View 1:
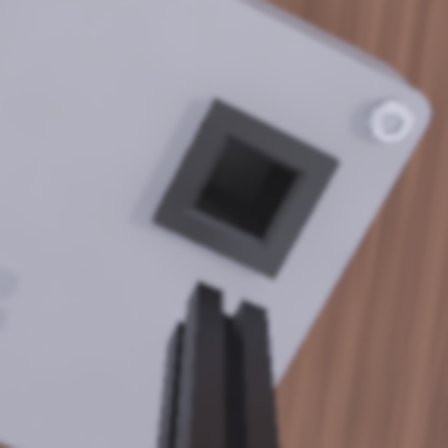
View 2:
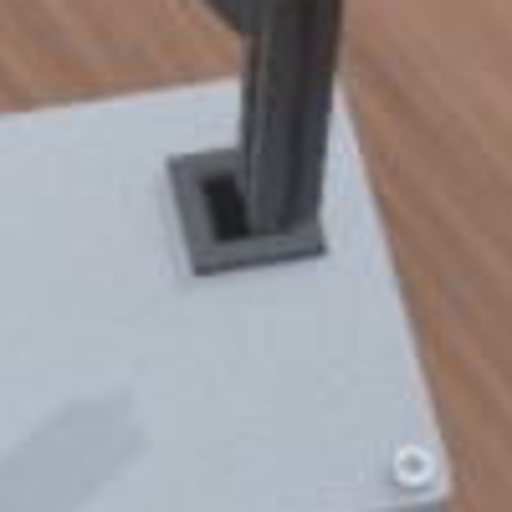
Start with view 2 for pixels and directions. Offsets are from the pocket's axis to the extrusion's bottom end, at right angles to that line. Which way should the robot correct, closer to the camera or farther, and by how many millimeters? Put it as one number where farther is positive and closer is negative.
+12.1 mm
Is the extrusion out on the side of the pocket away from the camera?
No
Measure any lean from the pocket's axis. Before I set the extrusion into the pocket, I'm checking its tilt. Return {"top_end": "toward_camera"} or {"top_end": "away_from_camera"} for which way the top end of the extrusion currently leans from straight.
{"top_end": "toward_camera"}
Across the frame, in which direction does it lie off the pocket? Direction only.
right
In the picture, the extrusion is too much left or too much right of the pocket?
Too much right
